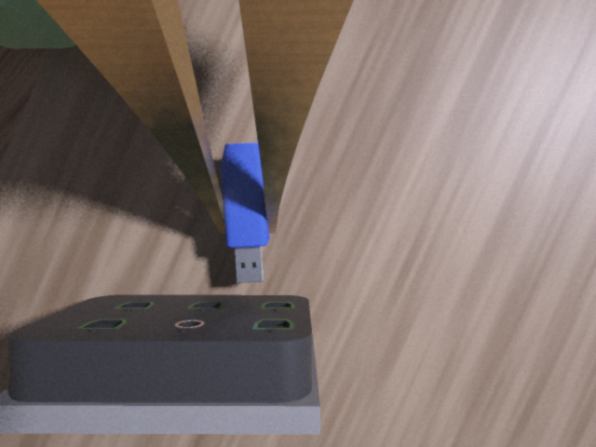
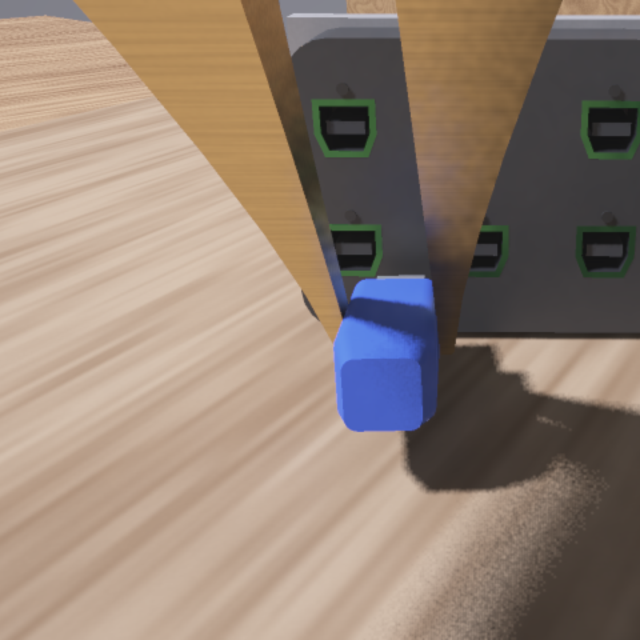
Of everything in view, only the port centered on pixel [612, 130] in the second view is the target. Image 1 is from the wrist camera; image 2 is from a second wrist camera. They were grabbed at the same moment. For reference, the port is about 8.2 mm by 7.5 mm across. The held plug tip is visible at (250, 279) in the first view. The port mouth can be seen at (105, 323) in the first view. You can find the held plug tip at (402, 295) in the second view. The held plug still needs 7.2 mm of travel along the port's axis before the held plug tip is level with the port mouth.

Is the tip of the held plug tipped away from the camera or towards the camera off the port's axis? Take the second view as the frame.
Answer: away

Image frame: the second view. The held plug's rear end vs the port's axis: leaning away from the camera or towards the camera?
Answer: towards

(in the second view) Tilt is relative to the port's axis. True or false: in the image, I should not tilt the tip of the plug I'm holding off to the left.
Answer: True

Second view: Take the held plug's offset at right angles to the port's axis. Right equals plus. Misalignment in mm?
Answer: -36.2 mm

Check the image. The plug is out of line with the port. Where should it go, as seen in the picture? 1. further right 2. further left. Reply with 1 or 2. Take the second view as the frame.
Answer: 1

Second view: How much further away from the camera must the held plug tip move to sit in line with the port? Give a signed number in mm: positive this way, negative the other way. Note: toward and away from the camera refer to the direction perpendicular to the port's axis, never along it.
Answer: -26.0
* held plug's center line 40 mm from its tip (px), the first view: (243, 155)
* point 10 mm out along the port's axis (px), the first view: (104, 286)
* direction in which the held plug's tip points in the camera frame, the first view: [0.04, 0.99, 0.13]
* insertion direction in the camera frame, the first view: [0.00, 1.00, 0.02]
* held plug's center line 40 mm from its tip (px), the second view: (384, 384)
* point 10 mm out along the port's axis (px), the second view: (619, 144)
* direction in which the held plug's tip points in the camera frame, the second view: [-0.04, -0.31, 0.95]
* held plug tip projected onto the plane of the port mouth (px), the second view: (405, 280)
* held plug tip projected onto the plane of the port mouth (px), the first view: (250, 301)

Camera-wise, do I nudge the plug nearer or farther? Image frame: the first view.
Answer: nearer

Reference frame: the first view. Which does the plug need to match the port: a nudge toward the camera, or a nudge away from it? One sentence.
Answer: It needs a nudge toward the camera.
